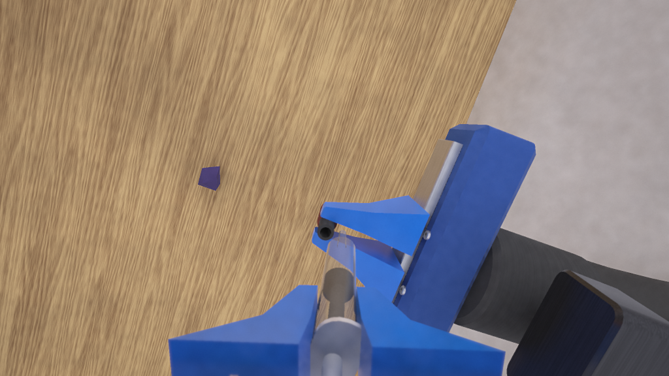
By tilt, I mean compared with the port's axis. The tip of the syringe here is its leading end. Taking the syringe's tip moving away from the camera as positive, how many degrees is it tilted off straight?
-5°
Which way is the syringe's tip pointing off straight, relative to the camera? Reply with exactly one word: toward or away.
toward
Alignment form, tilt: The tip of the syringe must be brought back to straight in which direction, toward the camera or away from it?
The tip must be brought back 5° away from the camera.
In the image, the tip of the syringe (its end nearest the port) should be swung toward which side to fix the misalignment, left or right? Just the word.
left
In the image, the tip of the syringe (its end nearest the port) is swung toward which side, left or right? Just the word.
right
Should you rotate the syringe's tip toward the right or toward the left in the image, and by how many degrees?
Toward the left, 2°
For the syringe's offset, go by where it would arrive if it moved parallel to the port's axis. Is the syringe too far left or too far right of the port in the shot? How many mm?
Right, 9 mm
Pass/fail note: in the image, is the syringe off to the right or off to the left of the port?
Off to the right
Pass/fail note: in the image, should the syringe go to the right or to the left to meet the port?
To the left
